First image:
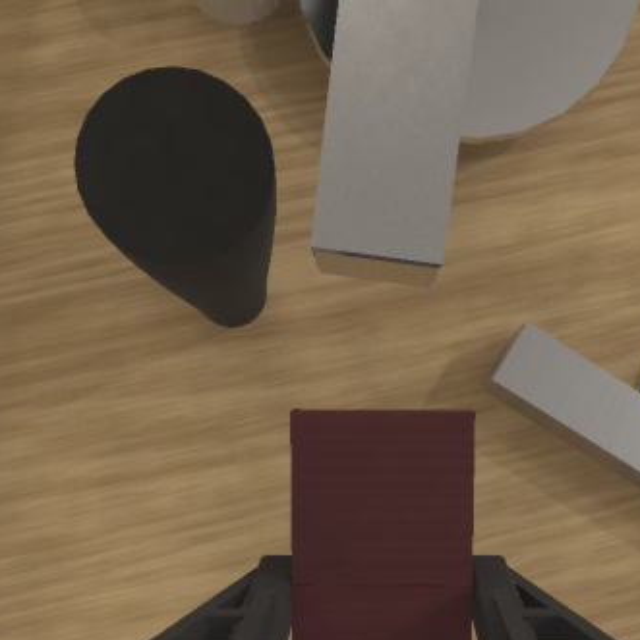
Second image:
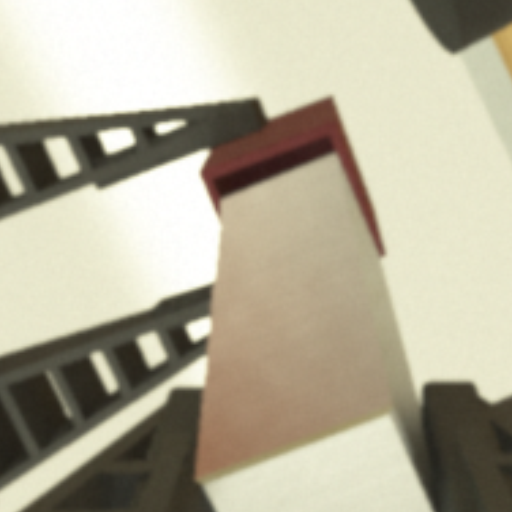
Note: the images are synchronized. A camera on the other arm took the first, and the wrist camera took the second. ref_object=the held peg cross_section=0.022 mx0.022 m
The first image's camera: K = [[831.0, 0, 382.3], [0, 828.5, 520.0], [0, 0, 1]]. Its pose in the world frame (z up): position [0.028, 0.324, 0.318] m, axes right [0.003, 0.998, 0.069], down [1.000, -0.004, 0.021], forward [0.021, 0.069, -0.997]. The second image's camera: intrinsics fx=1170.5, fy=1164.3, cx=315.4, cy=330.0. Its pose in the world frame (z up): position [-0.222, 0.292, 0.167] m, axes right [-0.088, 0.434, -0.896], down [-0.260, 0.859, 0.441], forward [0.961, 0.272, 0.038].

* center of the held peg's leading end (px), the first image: (375, 271)
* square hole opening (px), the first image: (384, 410)
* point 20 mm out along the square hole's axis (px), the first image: (384, 296)
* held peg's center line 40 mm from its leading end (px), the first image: (405, 35)
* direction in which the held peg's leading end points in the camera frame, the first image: [-0.13, 0.98, 0.12]
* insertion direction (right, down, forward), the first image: [0.00, 0.99, 0.12]
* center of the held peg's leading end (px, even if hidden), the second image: (302, 229)
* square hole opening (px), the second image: (292, 214)
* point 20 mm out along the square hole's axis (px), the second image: (291, 236)
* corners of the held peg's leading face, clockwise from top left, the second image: (226, 200), (333, 156), (376, 257), (272, 298)
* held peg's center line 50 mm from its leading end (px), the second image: (314, 345)
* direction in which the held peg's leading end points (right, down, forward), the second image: [-0.04, -0.41, 0.91]
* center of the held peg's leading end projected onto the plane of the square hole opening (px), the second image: (303, 202)
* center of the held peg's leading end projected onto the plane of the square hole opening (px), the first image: (375, 411)

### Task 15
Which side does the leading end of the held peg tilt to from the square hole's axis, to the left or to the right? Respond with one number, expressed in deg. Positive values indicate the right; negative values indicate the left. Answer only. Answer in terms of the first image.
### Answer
-7

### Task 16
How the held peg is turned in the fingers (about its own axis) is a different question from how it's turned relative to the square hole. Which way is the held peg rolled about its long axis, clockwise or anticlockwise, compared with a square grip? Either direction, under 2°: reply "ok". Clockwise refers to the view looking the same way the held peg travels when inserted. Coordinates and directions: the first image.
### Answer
anticlockwise

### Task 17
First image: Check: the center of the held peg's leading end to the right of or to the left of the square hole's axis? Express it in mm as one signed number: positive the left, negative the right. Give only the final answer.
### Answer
1.6

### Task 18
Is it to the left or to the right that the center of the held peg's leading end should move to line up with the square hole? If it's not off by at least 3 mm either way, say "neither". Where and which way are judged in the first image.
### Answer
neither

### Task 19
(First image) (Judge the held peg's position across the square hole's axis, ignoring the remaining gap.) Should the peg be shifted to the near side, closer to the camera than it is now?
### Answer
Yes

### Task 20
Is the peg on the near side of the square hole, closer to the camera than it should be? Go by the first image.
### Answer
No

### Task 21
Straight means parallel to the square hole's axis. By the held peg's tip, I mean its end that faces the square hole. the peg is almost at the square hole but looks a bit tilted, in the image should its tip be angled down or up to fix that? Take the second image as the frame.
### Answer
its tip should be angled down.

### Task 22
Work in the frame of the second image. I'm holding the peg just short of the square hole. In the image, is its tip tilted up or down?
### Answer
Up
